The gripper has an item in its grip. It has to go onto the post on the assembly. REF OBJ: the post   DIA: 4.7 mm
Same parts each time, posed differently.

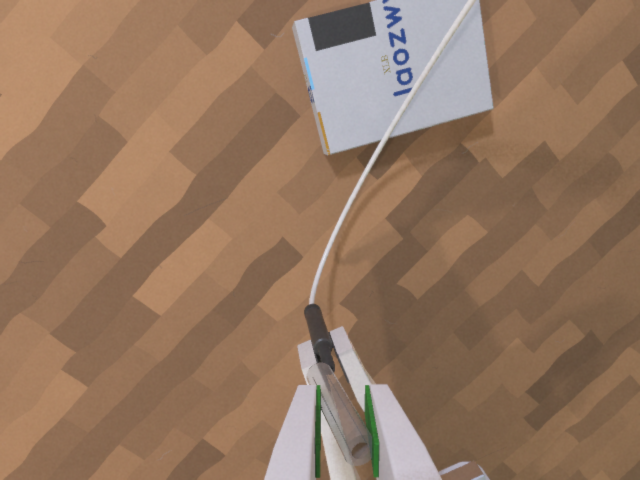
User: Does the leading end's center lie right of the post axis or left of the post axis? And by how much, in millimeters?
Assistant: left, 4 mm
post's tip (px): (330, 370)
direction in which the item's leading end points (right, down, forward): [-0.28, -0.22, 0.93]

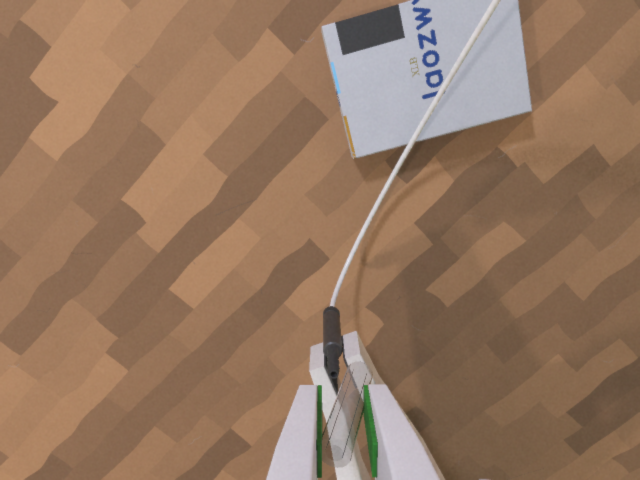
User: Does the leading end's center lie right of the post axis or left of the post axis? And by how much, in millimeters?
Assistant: right, 9 mm
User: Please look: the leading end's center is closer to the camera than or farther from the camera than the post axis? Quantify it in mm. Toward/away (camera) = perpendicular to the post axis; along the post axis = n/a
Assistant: closer, 1 mm
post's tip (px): (333, 374)
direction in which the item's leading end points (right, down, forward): [0.26, -0.25, 0.93]

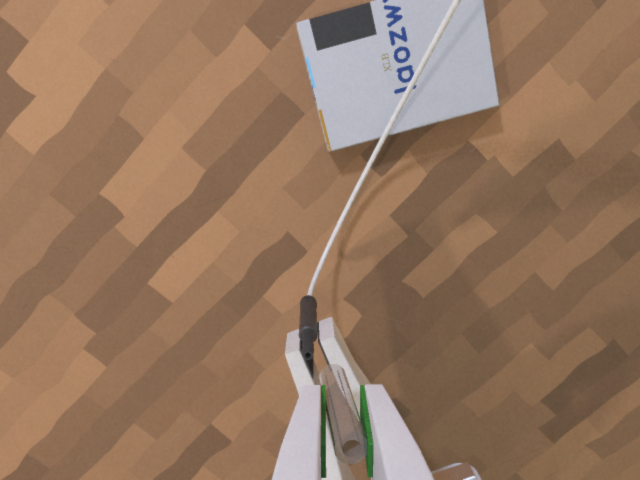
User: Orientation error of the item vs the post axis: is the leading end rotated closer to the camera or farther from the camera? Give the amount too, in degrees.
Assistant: farther, 3°
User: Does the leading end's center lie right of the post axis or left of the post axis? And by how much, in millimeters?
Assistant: right, 9 mm
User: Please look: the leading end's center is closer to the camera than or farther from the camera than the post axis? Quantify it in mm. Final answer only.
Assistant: farther, 5 mm
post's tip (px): (308, 355)
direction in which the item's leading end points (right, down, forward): [-0.10, -0.17, 0.98]

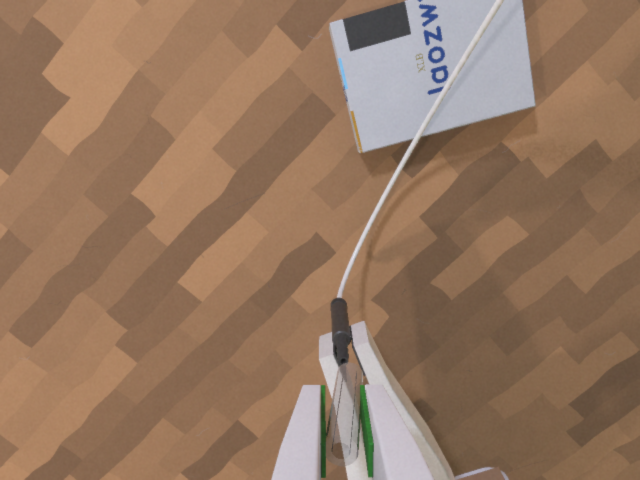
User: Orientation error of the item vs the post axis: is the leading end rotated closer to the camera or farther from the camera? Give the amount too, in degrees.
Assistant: farther, 3°
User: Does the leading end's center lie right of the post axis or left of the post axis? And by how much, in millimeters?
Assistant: right, 2 mm
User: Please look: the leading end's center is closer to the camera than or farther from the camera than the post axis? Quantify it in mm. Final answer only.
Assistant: farther, 2 mm
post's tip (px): (343, 361)
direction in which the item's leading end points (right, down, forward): [0.13, -0.21, 0.97]

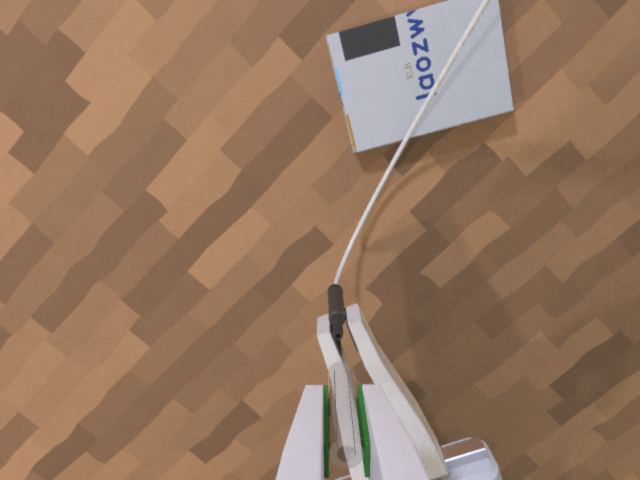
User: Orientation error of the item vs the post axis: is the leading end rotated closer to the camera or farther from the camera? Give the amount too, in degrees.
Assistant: 0°
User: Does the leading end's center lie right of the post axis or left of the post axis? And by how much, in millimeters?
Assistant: 0 mm
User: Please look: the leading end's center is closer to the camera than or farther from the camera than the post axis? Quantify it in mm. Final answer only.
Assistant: 0 mm
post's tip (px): (338, 336)
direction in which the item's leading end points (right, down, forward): [0.01, -0.24, 0.97]

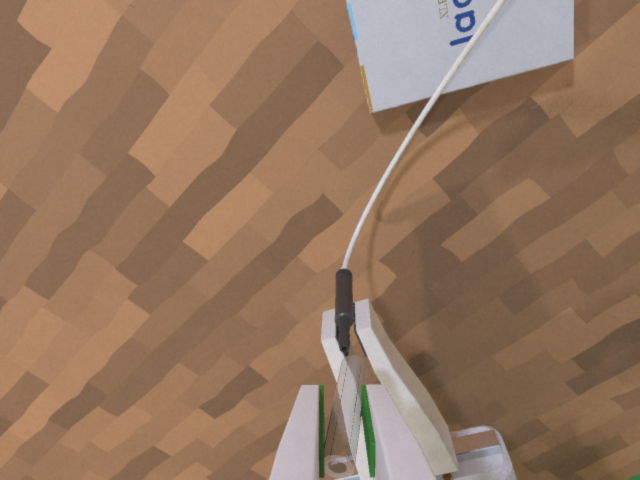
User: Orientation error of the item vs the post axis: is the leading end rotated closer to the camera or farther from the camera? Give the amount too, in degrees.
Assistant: 0°
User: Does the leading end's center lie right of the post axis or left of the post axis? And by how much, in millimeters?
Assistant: right, 4 mm
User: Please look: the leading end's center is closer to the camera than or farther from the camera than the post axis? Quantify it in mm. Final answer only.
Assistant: 0 mm
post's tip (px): (344, 349)
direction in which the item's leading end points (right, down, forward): [0.19, -0.44, 0.88]
